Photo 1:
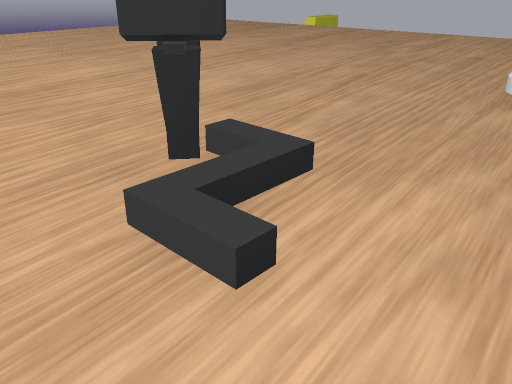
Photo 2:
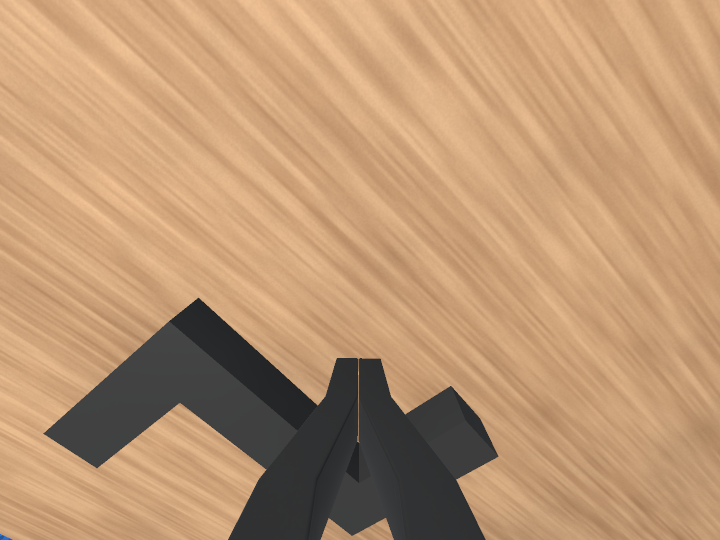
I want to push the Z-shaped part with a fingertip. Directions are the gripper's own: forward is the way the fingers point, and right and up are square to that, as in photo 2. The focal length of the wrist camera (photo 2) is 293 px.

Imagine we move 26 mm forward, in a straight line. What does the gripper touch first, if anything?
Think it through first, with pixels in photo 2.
Path of the gripper's tip: [358, 379] to [358, 341]
Height above the table: 13 mm to -13 mm
After 13 mm, a finger hits the table at [358, 340].
Answer: The table
